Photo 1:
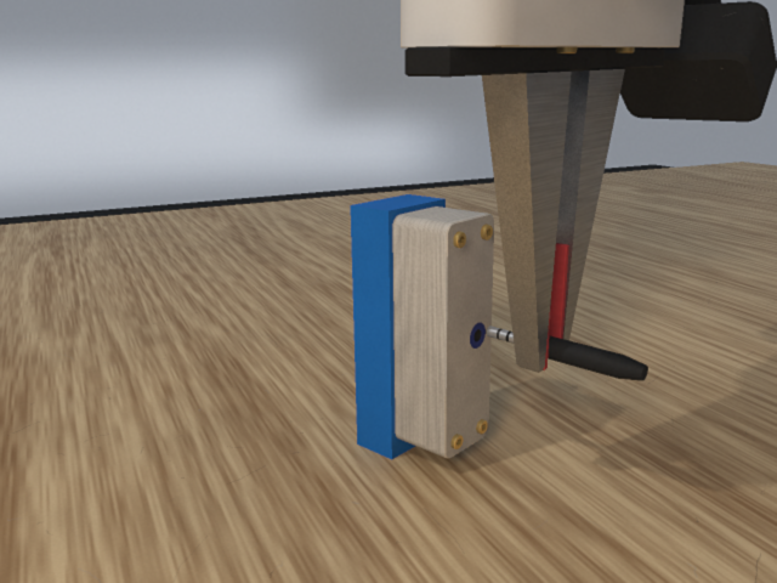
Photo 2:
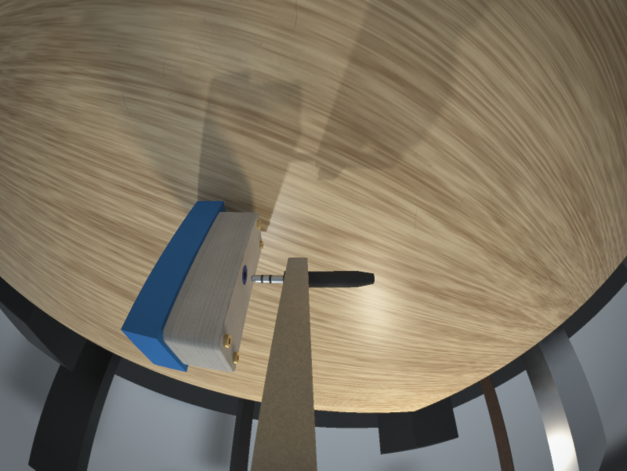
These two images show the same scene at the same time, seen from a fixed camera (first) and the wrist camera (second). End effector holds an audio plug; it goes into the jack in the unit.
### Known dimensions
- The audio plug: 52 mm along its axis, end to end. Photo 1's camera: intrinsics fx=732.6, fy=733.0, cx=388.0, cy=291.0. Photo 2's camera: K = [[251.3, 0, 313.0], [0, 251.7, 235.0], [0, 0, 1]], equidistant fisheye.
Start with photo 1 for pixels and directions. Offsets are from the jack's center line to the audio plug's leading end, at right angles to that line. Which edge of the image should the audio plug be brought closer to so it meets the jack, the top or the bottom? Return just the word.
bottom
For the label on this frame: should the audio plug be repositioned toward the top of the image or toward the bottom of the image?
Bottom
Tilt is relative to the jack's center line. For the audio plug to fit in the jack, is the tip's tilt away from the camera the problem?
No
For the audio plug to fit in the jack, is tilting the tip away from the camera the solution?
Yes
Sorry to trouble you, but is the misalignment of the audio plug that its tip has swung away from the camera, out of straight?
No
